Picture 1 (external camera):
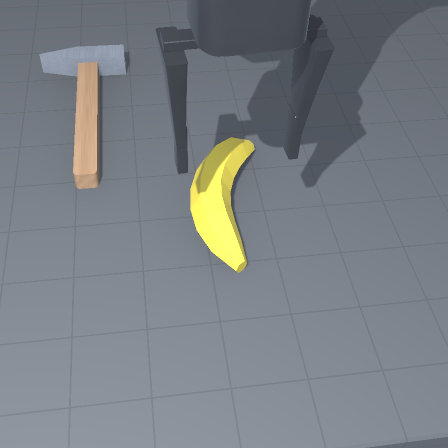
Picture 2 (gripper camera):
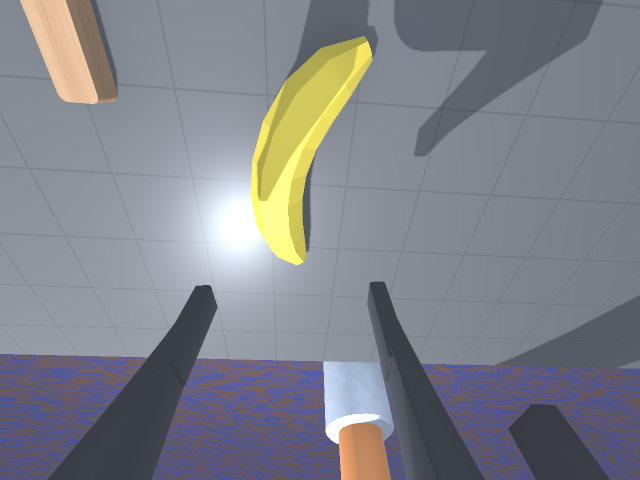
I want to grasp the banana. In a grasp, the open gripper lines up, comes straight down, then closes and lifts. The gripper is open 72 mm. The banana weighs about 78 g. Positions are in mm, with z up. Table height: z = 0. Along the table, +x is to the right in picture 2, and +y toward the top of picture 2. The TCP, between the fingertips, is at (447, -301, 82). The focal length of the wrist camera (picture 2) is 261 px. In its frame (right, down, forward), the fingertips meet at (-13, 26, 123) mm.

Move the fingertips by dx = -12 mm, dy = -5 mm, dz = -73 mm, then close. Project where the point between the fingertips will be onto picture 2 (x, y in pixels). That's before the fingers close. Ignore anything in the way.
(283, 227)

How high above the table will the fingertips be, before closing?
9 mm

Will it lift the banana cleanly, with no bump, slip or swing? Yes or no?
Yes
